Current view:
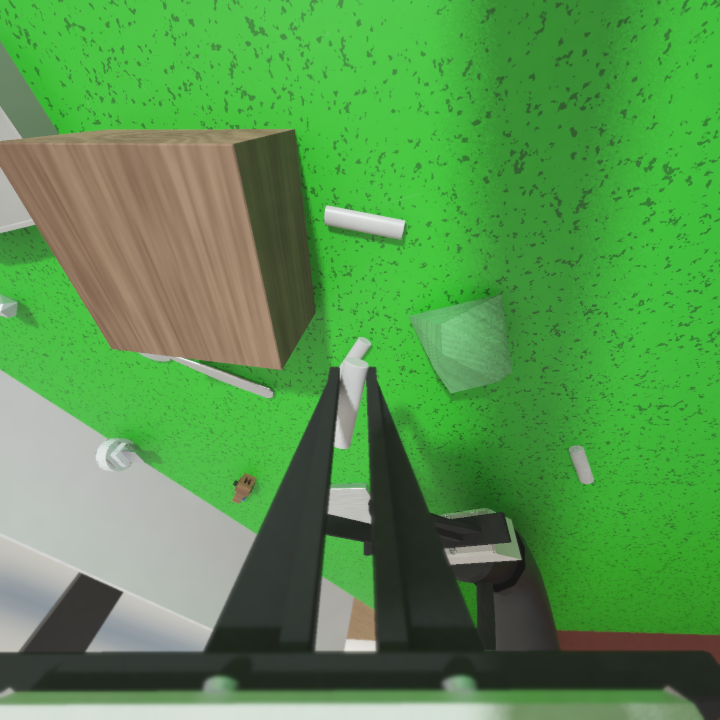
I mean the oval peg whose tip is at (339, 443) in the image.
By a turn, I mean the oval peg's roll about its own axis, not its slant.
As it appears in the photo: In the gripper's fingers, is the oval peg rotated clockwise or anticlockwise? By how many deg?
clockwise, 16.3°

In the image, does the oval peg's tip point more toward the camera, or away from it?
away

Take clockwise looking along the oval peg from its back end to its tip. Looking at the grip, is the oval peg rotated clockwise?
yes
